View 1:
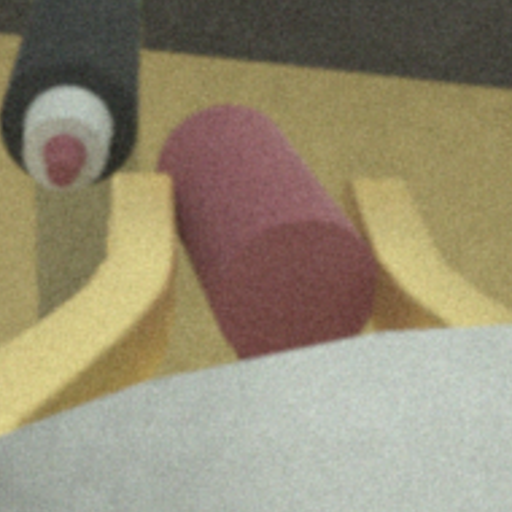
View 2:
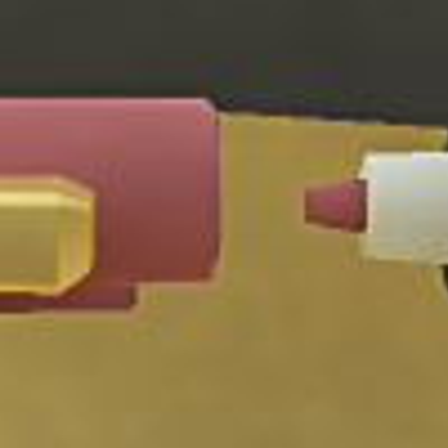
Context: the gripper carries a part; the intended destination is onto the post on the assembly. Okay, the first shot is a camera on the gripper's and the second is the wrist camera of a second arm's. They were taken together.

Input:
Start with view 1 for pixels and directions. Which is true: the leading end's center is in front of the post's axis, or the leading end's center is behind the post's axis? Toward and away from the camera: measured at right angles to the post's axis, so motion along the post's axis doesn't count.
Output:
In front
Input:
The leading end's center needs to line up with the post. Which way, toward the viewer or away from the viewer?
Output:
Away
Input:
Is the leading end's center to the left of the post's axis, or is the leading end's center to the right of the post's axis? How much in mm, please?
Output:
Right, 18.4 mm
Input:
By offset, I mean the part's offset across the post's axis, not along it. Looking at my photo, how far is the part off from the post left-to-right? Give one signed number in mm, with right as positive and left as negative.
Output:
+18.4 mm
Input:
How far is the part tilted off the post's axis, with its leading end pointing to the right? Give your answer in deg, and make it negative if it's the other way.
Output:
-10
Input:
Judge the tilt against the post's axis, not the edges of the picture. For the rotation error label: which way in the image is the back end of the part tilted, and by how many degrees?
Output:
Right, 10°
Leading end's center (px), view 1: [222, 167]
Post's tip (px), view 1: [61, 174]
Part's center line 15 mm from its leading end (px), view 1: [258, 227]
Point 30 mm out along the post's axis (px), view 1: [40, 308]
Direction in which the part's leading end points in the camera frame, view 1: [-0.23, -0.41, 0.88]
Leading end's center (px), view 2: [207, 191]
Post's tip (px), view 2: [304, 205]
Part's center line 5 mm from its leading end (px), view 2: [147, 191]
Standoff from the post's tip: 9.3 mm
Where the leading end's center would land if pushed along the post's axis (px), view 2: [320, 193]
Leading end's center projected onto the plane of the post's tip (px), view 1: [218, 134]
